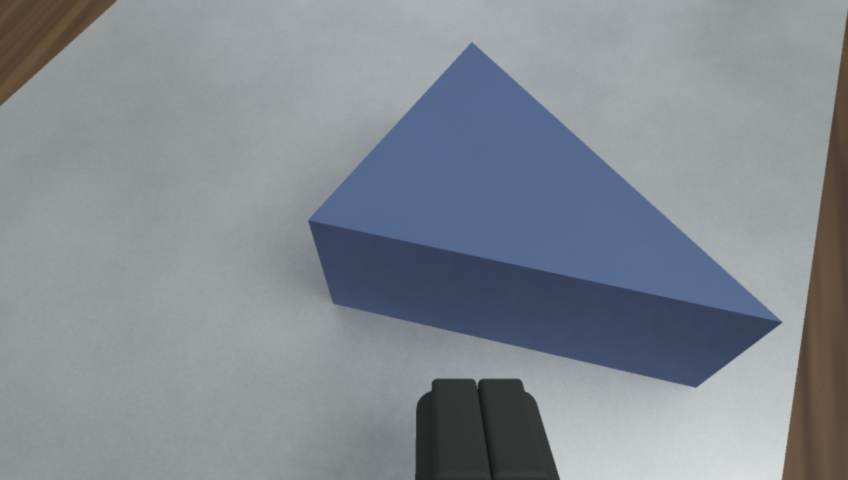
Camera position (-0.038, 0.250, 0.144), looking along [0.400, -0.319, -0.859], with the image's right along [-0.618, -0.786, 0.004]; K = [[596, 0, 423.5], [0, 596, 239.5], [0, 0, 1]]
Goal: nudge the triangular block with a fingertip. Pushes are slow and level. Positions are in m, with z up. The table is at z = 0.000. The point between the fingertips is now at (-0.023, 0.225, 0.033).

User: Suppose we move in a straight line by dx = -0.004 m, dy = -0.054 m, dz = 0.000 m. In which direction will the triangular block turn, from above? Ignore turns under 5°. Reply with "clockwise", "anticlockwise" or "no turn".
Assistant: anticlockwise

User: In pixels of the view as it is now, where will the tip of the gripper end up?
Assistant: (683, 275)

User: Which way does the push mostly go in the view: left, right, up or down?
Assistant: right

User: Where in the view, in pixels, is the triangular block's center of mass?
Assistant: (499, 230)

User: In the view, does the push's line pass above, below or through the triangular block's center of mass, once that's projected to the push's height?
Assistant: Below it
